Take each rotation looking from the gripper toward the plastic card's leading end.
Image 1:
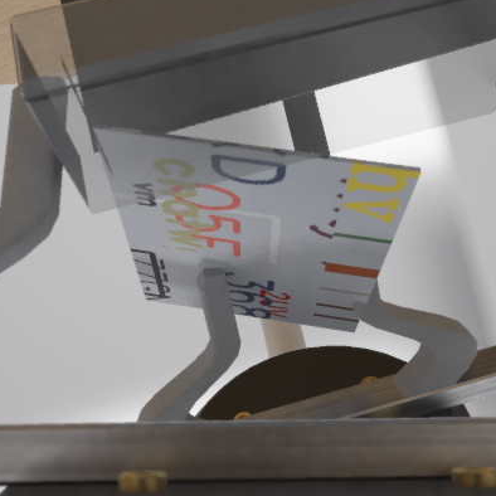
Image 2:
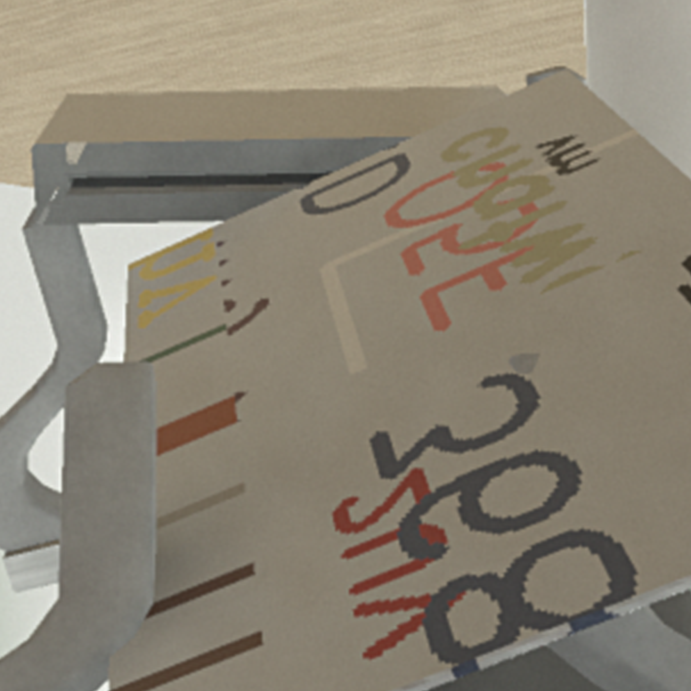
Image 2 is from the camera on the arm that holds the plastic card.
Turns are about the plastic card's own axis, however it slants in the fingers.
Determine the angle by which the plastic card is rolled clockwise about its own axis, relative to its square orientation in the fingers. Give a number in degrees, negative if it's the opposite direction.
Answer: -23.4
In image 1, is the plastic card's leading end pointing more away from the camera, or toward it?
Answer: toward
